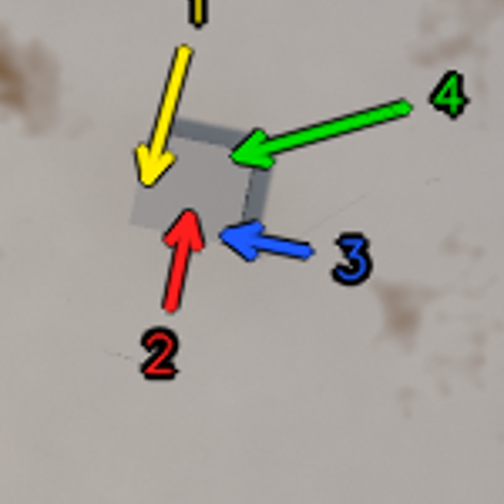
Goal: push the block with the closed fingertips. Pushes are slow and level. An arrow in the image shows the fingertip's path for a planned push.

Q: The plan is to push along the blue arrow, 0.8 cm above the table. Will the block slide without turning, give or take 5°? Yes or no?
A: No
